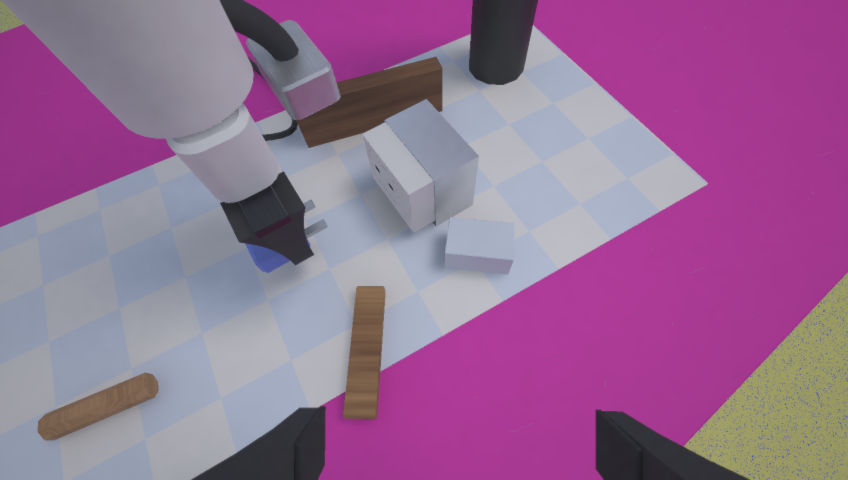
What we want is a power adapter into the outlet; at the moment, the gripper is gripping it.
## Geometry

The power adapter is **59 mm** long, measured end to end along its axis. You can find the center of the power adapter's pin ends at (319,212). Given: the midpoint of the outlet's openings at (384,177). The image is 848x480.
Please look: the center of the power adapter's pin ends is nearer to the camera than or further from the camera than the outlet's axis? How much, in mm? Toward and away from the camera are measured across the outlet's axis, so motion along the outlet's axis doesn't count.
Hard to tell from this view: somewhere between 3.0 mm nearer and 14.0 mm further. I'd look again from closer, or from another side.
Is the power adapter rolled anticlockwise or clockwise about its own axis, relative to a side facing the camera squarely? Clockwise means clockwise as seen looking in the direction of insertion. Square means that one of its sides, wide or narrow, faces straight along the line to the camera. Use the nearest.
Anticlockwise
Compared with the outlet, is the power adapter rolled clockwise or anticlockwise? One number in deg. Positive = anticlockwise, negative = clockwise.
0
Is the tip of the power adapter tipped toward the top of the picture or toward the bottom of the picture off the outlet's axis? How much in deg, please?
0 deg
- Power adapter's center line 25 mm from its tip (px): (290,228)
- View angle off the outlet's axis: 78 deg
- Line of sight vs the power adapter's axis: 88 deg
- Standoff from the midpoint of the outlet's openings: 59.6 mm
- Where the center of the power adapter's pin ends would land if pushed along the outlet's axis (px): (384,177)
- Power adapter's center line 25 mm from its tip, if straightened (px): (290,228)
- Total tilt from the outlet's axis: 0 deg
